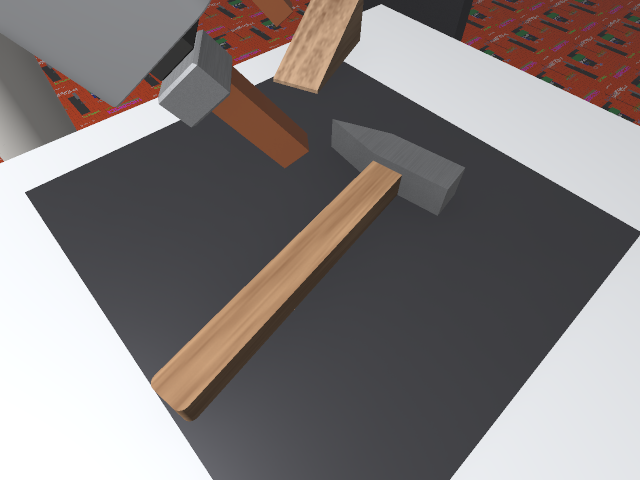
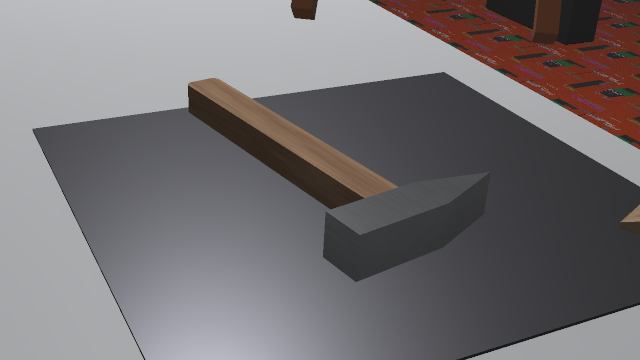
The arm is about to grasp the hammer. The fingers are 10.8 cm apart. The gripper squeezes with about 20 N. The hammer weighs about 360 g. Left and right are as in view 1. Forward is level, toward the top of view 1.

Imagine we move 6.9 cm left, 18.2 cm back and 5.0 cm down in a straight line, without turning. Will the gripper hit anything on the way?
No
